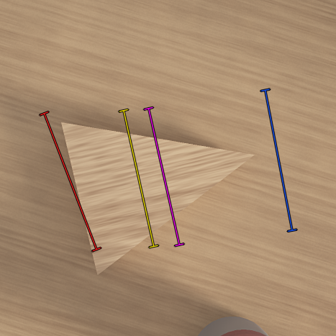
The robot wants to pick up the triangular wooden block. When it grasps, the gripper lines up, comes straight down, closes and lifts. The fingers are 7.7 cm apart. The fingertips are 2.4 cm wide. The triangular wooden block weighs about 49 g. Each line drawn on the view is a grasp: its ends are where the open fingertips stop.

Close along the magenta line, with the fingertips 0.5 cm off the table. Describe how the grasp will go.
It's held firmly, and lifts cleanly.
